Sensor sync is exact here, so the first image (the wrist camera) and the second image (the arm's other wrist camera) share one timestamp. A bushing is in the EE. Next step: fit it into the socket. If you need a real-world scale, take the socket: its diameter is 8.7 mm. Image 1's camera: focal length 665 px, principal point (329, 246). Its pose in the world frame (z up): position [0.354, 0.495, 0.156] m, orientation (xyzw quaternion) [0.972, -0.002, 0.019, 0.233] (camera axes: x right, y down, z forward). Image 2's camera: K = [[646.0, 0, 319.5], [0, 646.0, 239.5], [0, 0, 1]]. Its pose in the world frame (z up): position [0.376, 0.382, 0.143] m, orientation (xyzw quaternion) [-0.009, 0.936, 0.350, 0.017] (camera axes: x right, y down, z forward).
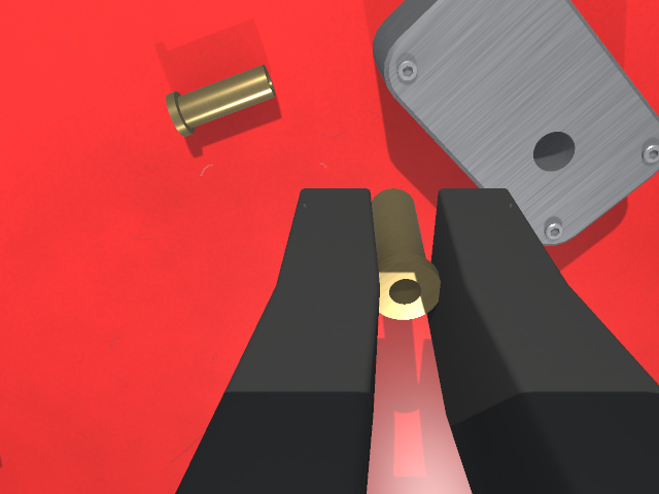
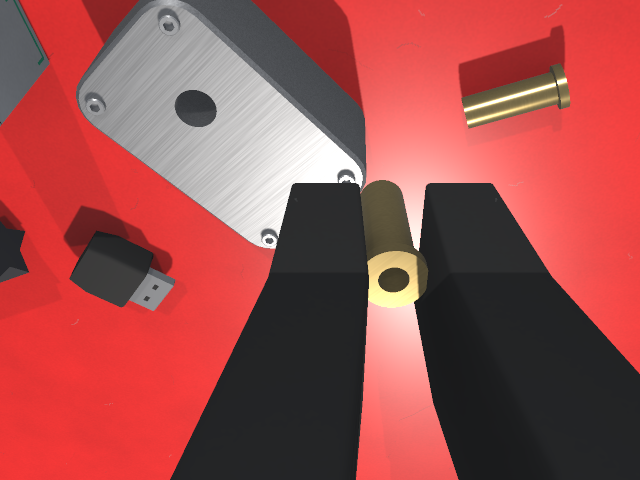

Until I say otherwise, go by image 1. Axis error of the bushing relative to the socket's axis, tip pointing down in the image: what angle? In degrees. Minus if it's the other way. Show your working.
Tip at (392, 208)
20 mm back along its center line: (403, 279)
If it were straight, that would be at (409, 264)
The difference has a component of 15.1 px down in the image
At about 6.15 px/mm, that's 15.1 / 6.15 = 2.5 mm
Its tail end leans asin(2.5 / 20) = 7° that way, so its tip points up in the image
So: -7
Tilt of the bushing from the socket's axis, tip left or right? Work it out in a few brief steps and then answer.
Tip at (392, 208)
20 mm back along its center line: (403, 279)
If it were straight, that would be at (409, 264)
The difference has a component of 5.4 px left
At about 7.0 px/mm, that's 5.4 / 7.0 = 0.8 mm
Its tail end leans asin(0.8 / 20) = 2° that way, so its tip points right
So: right
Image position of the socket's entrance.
(554, 151)
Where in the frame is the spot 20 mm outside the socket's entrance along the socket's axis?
(591, 187)
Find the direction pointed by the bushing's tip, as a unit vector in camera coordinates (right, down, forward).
[0.00, -0.56, 0.83]
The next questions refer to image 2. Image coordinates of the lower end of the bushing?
(381, 199)
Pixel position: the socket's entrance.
(195, 108)
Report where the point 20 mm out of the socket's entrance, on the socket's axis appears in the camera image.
(175, 163)
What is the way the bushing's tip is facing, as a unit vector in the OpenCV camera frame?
[0.00, -0.56, 0.83]
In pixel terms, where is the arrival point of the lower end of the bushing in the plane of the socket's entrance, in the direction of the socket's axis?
(376, 114)
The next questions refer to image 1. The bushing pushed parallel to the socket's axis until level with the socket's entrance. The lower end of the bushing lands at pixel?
(375, 152)
